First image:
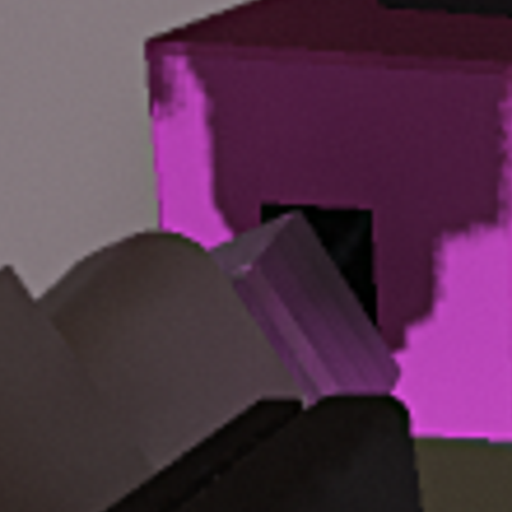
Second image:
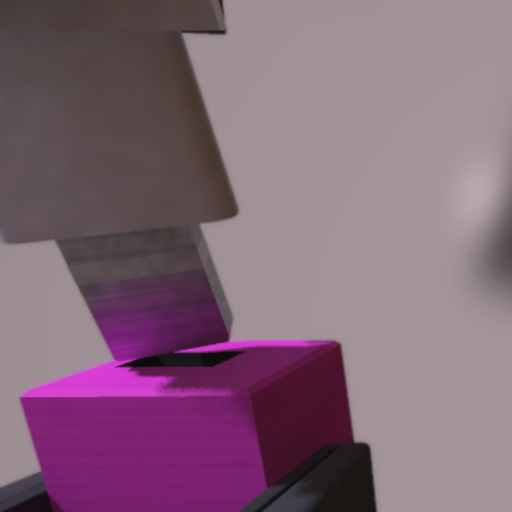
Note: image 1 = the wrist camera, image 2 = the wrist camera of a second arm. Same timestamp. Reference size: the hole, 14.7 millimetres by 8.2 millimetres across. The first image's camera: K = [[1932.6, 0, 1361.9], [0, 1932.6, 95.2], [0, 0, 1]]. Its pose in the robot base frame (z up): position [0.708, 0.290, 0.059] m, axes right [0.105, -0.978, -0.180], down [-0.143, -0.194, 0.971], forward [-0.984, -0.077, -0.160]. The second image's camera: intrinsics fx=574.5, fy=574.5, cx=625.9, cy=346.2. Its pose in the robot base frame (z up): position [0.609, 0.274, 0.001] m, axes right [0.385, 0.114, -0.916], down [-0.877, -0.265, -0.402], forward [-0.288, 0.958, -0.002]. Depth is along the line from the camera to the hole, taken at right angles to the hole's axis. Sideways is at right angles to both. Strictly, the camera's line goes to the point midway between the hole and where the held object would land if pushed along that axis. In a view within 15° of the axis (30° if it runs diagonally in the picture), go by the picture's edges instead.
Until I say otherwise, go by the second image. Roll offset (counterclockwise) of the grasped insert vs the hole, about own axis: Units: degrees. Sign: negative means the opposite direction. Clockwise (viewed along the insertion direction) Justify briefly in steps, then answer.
Across its leading end, its midline runs from [124, 350] to [230, 331]
Matched to the hole, that would run from [134, 341] to [223, 340]
So it's rolled about 26° counterclockwise
Answer: 26

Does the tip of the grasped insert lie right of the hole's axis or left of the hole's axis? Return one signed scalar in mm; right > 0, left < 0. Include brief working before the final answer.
Leading end at [179, 340], hole at [183, 359]
Gap along the axis ≈ 3.0 mm
Pushed straight in, it lands at [183, 359]
Its miss has a component of 0.1 px right
Scale that way ≈ 7.99 px/mm
Offset = 0.1 / 7.99 = 0.0 mm
Answer: 0.0

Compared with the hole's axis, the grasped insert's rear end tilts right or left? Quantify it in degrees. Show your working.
Leading end at [179, 340]
30 mm back along its center line: [93, 139]
If it were straight, that would be at [135, 136]
The difference has a component of 41.6 px left
At about 9.66 px/mm, that's 41.6 / 9.66 = 4.3 mm
Its rear end leans asin(4.3 / 30) = 8° that way, so its leading end points right
Answer: left, 8°

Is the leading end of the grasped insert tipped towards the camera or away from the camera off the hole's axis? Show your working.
If it were straight, the grasped insert would be seen about 78° from end-on
It's seen about 68° from end-on
Its rear end leans 78 - 68 = 10° towards the camera, so its leading end points away from the camera
Answer: away
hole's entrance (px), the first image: [321, 298]
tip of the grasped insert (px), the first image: [301, 312]
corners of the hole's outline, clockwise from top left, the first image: [259, 202], [371, 209], [381, 391], [272, 385]
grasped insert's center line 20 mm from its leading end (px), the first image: [223, 423]
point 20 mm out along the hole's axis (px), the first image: [170, 404]
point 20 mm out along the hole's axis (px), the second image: [155, 229]
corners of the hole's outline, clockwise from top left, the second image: [113, 367], [155, 352], [246, 351], [213, 366]
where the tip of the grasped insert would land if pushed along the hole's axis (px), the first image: [321, 298]
